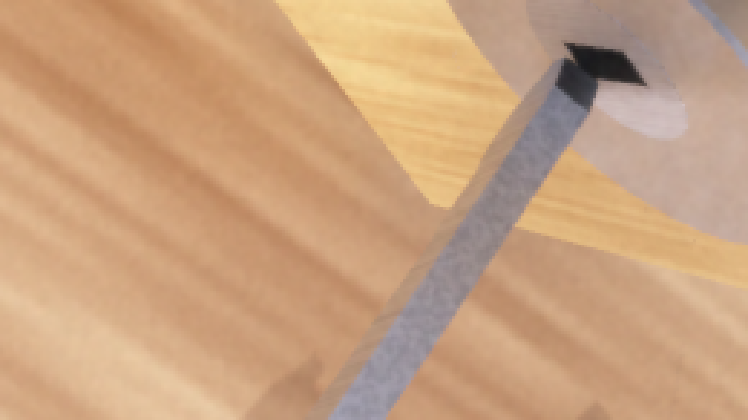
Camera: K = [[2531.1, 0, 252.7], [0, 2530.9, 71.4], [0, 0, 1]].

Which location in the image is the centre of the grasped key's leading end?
[576, 73]

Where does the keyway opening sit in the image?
[605, 63]

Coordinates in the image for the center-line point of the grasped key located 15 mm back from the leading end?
[445, 266]

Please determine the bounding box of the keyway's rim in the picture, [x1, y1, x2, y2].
[562, 41, 649, 87]

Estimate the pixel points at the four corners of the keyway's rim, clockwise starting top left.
[562, 41], [623, 50], [649, 87], [587, 76]

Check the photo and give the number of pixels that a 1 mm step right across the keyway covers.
17.0

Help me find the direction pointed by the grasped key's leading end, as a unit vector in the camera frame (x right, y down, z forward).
[0.55, -0.75, 0.36]

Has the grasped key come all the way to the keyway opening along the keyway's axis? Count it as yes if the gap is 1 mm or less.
Yes

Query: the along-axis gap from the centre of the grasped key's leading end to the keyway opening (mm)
0

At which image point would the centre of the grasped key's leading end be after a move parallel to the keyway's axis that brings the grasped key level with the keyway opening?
[580, 68]

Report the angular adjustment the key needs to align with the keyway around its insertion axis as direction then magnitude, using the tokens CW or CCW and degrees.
CW 20

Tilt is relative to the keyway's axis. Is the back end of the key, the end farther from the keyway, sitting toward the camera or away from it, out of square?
Toward the camera

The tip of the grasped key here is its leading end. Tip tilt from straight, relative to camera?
5° away from the camera.

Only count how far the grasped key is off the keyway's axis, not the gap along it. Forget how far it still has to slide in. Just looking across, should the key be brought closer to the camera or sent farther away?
closer

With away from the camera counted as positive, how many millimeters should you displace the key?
-3 mm

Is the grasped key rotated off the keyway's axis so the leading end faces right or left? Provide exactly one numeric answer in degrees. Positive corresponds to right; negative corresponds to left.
-9
